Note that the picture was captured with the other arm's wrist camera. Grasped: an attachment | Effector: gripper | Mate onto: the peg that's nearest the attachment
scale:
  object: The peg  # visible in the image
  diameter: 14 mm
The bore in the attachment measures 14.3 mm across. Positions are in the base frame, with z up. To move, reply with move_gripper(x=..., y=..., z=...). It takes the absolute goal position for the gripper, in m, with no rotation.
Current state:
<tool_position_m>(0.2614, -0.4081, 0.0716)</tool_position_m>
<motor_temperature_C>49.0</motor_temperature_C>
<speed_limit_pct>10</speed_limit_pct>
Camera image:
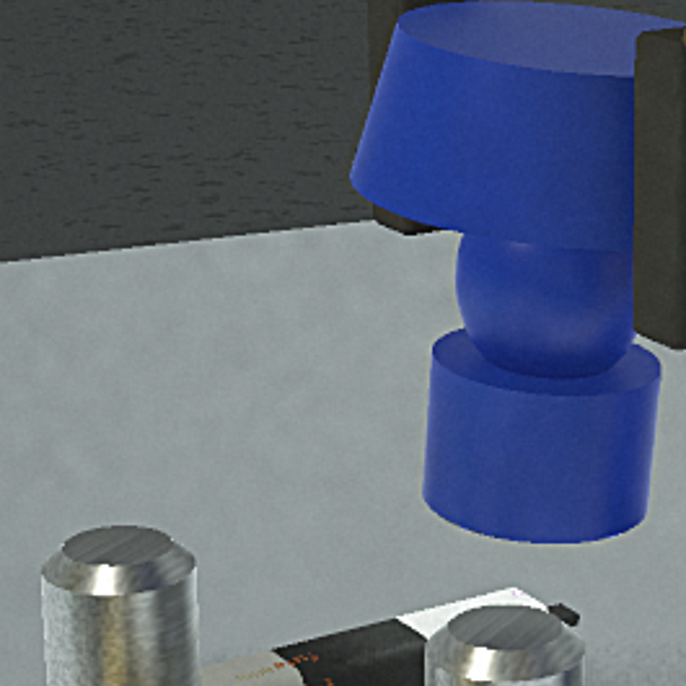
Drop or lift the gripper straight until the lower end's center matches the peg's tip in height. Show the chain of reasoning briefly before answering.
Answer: Now at (0.2614, -0.4081, 0.0716)
Move by (0.0000, 0.0000, -0.0088)
x: 0.2614 + 0.0000 = 0.2614
y: -0.4081 + 0.0000 = -0.4081
z: 0.0716 - 0.0088 = 0.0628
=> move_gripper(x=0.2614, y=-0.4081, z=0.0628)
